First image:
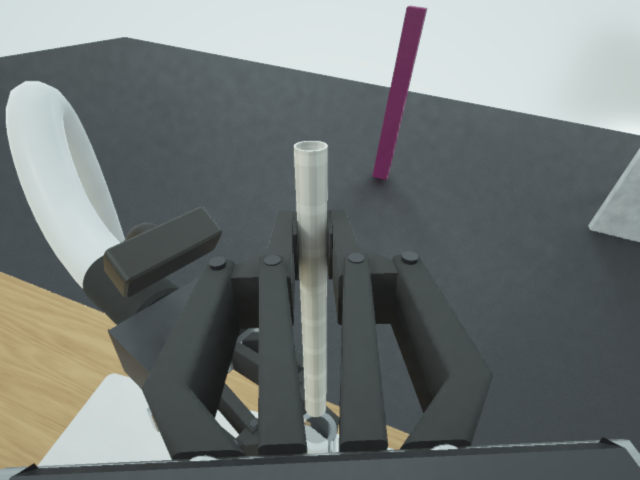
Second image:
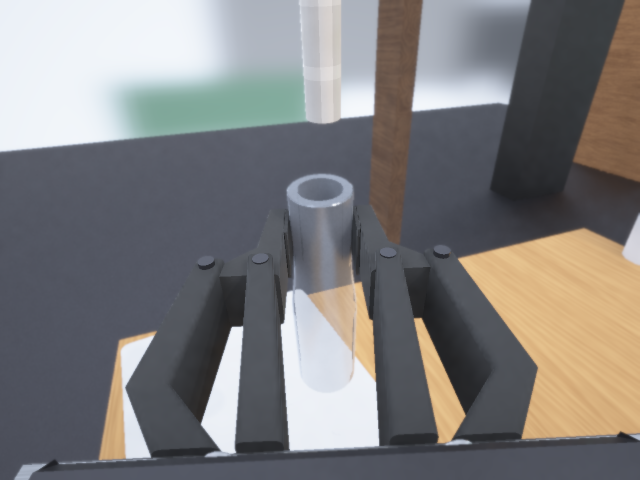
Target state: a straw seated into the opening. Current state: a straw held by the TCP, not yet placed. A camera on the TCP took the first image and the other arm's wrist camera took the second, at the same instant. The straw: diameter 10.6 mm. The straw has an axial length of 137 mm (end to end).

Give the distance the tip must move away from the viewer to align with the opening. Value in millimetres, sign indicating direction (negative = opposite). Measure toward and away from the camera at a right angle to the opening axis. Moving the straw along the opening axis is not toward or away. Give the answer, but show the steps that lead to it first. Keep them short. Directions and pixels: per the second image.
The second image: tip at (323, 117), opening at (320, 188)
The first image: tip at (315, 407), opening at (316, 429)
Let g be the gap along the axis, d the offset away from the second image's camera, and s the offset to the right in the second image
s ≈ 1.9 mm
In the second image it looks 21.5 mm out along the axis: 0.87 g + 0.49 d = 21.5
In the first image it looks 10.0 mm out along the axis: 0.5 g - 0.56 d - 0.65 s = 10.0
Solving: g = 24.0 mm, d = 1.3 mm
So: -1.3
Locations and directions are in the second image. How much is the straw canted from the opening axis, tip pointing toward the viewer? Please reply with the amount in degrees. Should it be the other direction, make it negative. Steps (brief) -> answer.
Tip at (323, 117)
20 mm back along its center line: (321, 43)
If it were straight, that would be at (321, 43)
The difference has a component of 0.0 px away from the viewer
At about 0.64 px/mm, that's 0.0 / 0.64 = 0.0 mm
Its tail end leans asin(0.0 / 20) = 0° that way
So: 0
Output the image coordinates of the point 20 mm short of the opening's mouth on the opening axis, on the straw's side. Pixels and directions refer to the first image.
(316, 407)
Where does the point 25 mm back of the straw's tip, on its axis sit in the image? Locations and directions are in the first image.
(315, 375)
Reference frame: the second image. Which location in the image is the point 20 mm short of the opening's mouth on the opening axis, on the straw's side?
(317, 131)
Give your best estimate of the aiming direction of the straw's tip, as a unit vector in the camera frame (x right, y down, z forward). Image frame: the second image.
[0.03, 0.80, 0.60]
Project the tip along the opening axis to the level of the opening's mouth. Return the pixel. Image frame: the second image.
(325, 186)
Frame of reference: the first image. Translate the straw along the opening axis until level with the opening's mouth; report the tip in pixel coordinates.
(316, 433)
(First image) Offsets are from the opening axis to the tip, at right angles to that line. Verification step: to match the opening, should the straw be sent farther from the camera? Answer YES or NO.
YES
